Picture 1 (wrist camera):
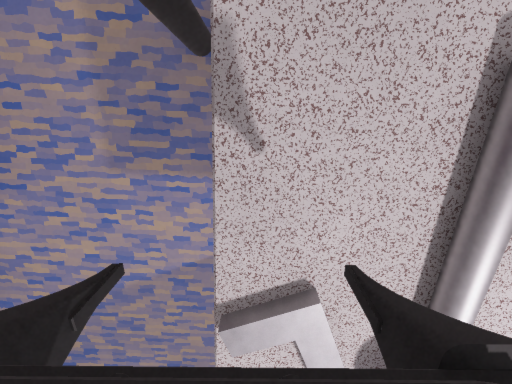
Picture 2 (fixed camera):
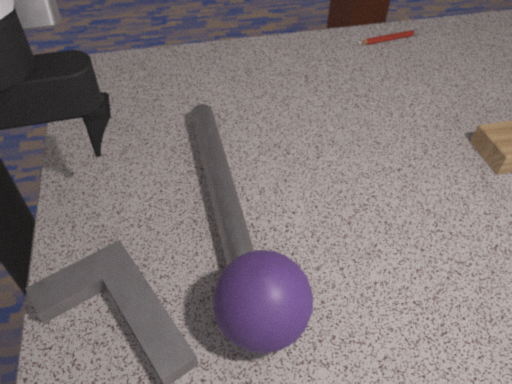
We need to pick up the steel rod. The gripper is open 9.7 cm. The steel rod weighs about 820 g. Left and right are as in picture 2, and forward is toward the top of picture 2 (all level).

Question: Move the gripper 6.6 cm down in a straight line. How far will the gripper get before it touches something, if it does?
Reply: About 5.9 cm
